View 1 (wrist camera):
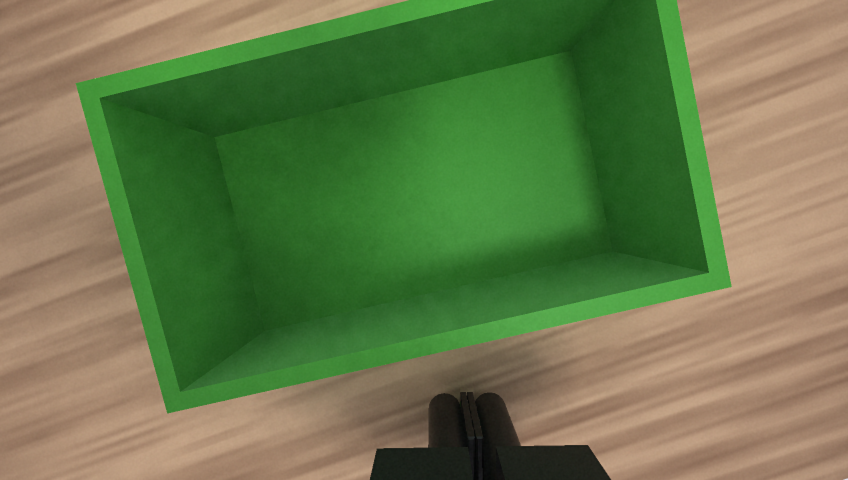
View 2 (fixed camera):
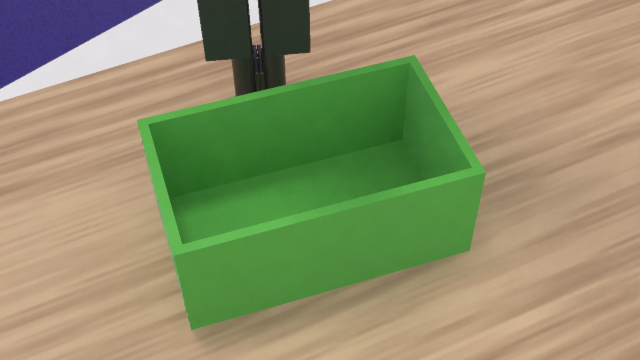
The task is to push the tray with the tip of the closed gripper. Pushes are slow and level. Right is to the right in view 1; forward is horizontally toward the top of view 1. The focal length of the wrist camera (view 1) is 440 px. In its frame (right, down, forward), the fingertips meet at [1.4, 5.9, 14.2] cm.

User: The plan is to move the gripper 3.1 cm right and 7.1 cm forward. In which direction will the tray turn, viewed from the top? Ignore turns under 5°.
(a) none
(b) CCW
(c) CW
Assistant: b
